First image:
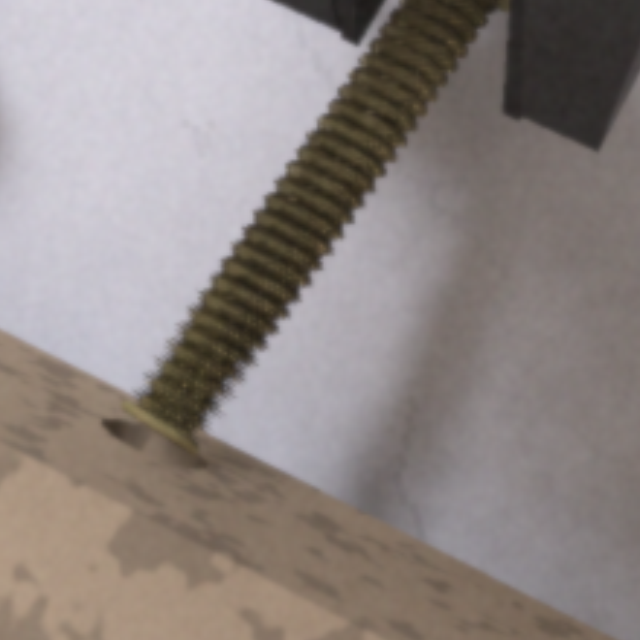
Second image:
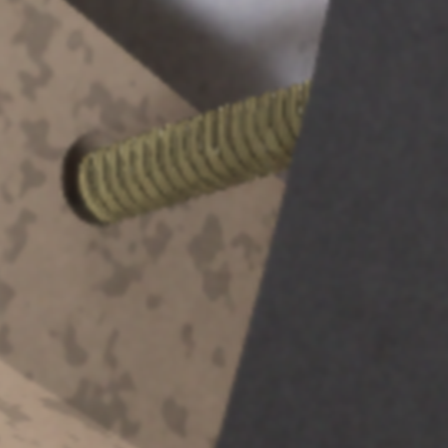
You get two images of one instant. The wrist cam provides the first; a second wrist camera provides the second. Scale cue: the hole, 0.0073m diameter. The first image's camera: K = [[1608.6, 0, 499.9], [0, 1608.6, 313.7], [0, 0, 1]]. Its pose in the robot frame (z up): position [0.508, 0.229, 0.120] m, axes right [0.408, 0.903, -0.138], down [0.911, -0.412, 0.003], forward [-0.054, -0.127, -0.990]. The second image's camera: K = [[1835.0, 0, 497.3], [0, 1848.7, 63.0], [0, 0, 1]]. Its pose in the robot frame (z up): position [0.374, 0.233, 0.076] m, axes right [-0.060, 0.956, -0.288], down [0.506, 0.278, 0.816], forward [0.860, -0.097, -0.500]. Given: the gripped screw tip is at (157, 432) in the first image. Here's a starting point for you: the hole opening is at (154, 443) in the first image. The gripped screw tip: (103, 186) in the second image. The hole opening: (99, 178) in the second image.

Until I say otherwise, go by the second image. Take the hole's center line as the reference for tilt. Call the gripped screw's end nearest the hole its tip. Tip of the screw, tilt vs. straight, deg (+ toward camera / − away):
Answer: 14°

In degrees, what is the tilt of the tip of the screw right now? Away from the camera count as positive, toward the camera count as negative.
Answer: -14°

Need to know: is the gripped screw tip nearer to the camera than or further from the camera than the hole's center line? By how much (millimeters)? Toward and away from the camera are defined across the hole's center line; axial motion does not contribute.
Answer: 0 mm
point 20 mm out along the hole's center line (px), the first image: (285, 158)
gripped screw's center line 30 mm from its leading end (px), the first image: (413, 55)
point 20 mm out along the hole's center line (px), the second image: (280, 156)
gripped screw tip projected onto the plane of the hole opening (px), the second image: (96, 187)
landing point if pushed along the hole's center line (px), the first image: (151, 445)

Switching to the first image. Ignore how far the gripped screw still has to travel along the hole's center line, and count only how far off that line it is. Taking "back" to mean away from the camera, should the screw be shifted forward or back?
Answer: back

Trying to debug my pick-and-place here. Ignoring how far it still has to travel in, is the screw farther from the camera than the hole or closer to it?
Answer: Closer
